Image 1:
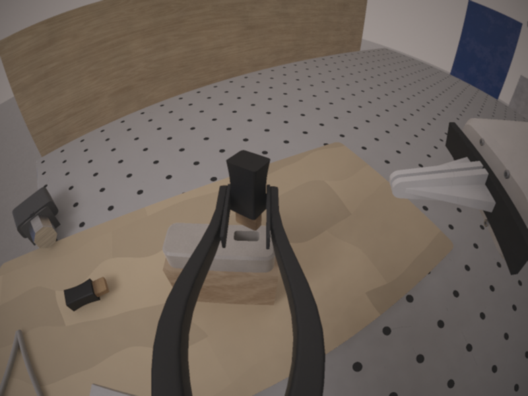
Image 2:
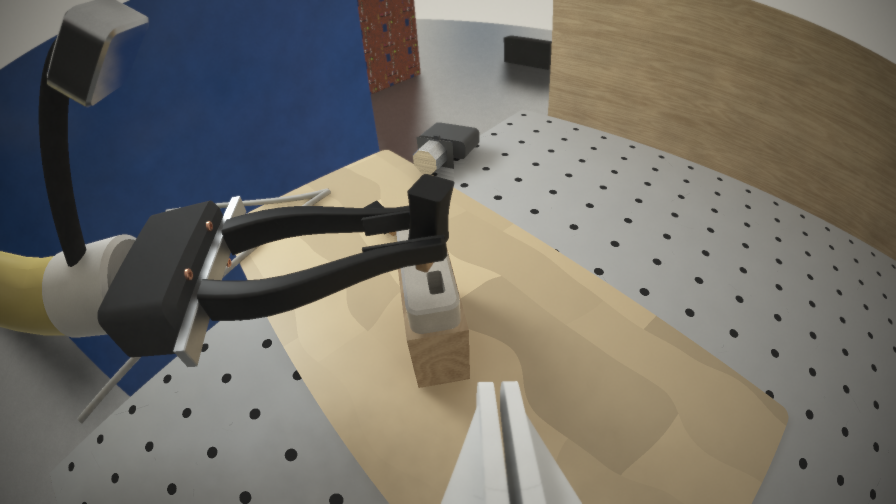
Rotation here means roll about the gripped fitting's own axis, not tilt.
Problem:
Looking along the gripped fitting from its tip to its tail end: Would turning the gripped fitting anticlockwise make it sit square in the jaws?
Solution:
no

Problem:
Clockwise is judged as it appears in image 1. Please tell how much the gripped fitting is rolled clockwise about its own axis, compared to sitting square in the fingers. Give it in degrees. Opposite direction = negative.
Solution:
31.6

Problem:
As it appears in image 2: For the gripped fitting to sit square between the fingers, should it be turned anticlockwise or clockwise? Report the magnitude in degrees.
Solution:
31.6 deg anticlockwise

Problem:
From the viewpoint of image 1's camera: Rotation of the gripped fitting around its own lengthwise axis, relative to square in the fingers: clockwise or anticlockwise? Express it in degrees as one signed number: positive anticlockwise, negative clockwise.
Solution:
-31.6
